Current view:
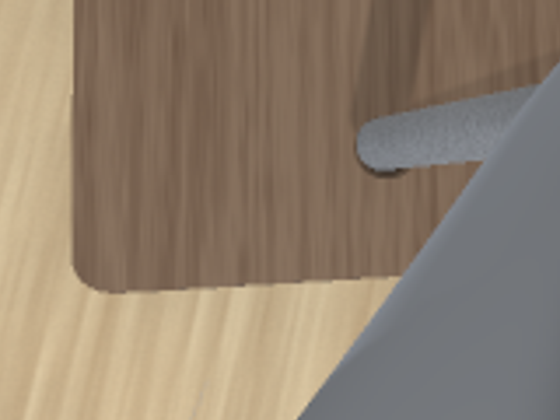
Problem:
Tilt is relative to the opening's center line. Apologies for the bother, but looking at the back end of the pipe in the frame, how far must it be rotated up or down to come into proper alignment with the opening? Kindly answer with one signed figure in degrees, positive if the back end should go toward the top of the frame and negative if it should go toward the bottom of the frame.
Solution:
+3°
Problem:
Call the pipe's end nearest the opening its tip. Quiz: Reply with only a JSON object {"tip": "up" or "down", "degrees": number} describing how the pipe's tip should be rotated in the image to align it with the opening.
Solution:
{"tip": "down", "degrees": 3}
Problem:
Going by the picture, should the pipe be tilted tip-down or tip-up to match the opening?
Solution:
tip-down
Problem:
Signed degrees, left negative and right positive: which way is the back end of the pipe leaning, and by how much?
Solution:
+21°
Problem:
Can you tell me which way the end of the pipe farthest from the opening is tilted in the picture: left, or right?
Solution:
Right
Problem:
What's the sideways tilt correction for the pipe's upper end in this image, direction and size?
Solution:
Left, 21°
